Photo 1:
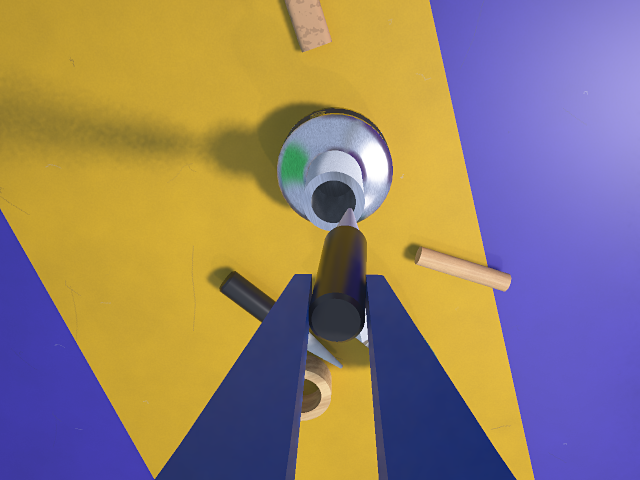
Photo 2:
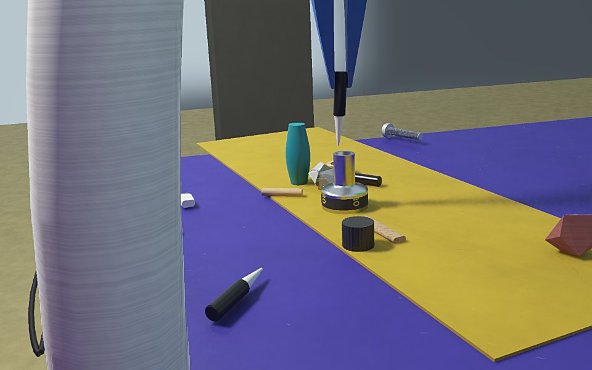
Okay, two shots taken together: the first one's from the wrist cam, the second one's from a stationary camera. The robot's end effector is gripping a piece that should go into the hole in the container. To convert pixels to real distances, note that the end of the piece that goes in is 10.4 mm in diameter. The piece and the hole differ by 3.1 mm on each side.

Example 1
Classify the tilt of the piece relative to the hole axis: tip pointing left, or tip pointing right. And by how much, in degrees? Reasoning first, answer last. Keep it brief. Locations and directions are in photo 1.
Tip at (349, 210)
50 mm back along its center line: (342, 269)
If it were straight, that would be at (352, 272)
The difference has a component of 10.0 px left
At about 3.73 px/mm, that's 10.0 / 3.73 = 2.7 mm
Its back end leans asin(2.7 / 50) = 3° that way, so its tip points right
Final answer: right, 3°

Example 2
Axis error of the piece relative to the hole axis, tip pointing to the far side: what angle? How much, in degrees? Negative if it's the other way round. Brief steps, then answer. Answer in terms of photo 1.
If it were straight, the piece would be seen about 19° from end-on
It's seen about 18° from end-on
Its back end leans 19 - 18 = 1° to the near side, so its tip points to the far side
Final answer: +1

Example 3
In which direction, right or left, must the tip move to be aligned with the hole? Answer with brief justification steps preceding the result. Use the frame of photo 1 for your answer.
Tip at (349, 210), hole at (333, 202)
Gap along the axis ≈ 8.5 mm
Pushed straight in, it lands at (349, 203)
Its miss has a component of 16.0 px right
Scale that way ≈ 2.73 px/mm
Offset = 16.0 / 2.73 = 5.9 mm
Final answer: left
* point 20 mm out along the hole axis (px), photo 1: (332, 220)
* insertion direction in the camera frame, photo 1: [0.03, -0.39, 0.92]
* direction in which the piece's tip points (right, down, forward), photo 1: [0.08, -0.37, 0.92]
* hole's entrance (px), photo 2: (343, 153)
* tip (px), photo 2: (338, 145)
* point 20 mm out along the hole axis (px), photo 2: (343, 134)
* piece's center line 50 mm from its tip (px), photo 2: (339, 98)
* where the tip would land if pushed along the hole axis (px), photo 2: (338, 153)

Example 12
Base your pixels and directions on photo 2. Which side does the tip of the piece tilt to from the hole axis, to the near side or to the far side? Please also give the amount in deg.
0°

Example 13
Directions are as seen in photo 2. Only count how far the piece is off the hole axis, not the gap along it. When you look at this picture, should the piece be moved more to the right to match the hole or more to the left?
right

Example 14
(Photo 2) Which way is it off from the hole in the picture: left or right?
Left
